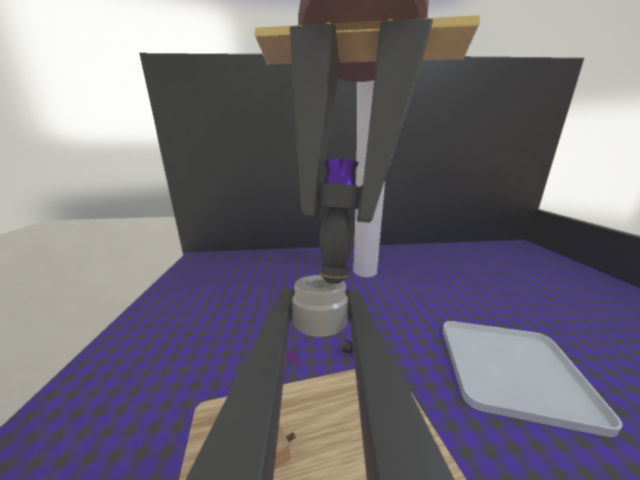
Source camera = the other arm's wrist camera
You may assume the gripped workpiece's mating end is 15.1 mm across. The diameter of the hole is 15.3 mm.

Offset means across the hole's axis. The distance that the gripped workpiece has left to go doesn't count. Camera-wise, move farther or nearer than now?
Farther
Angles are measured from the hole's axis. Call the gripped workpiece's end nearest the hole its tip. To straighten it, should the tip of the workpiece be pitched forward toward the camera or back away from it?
The tip should be pitched back away from the camera.
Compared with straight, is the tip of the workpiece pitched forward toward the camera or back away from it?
The tip is pitched forward toward the camera.
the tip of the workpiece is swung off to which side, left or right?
left
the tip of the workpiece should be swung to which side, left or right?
right
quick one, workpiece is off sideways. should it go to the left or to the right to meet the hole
to the left
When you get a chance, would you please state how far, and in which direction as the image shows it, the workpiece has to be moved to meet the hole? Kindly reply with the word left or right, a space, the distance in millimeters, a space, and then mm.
left 7.5 mm
